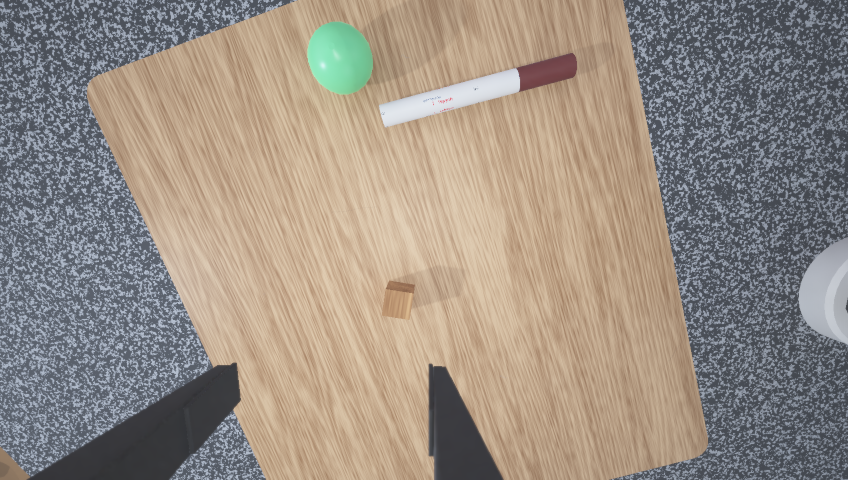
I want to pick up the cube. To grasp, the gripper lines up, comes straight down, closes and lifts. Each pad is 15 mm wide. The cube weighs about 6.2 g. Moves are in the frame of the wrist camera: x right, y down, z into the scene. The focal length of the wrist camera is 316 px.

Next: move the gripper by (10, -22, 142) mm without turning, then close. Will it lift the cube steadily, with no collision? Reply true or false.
false

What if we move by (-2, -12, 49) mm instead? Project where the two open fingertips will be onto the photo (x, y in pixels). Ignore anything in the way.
(290, 316) and (423, 316)

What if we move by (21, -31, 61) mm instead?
(341, 276) and (465, 276)
